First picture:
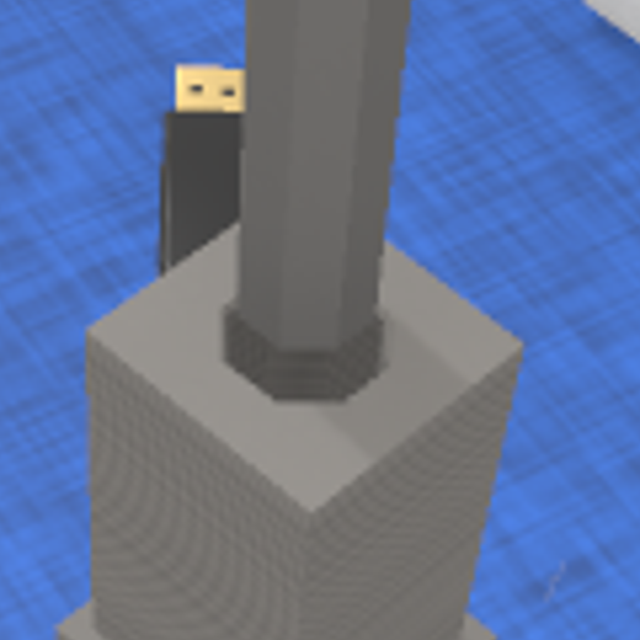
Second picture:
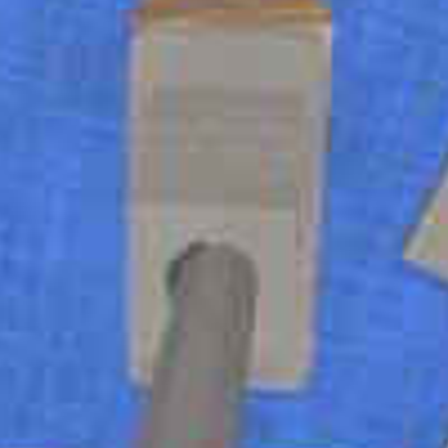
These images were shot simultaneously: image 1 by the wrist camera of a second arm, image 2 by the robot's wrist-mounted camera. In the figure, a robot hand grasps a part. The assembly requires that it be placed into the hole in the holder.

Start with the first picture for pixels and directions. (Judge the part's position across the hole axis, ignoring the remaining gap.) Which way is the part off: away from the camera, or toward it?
away

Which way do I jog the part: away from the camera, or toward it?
toward

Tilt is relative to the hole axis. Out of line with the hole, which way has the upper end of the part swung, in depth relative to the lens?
Toward the lens
